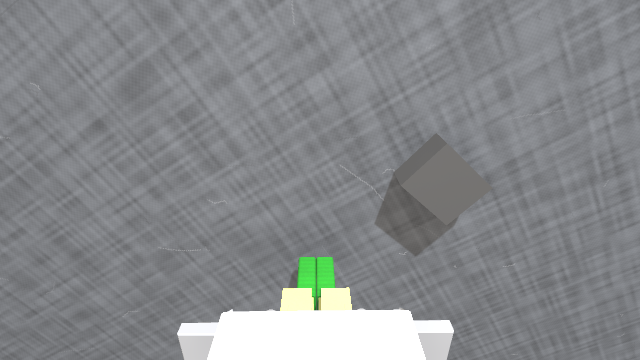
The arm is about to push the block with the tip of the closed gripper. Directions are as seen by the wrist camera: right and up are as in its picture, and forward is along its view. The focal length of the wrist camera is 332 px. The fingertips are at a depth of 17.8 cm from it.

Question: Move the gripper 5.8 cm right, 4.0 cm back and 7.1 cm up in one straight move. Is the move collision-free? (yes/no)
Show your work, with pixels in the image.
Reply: Path of the gripper's tip: (316, 265) to (453, 120)
Height above the table: 0.7 cm to 1.3 cm
After 5.4 cm, a finger hits the block at (405, 189).
Answer: no

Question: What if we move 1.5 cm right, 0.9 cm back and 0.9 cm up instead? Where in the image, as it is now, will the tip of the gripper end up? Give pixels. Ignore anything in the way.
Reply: (344, 252)
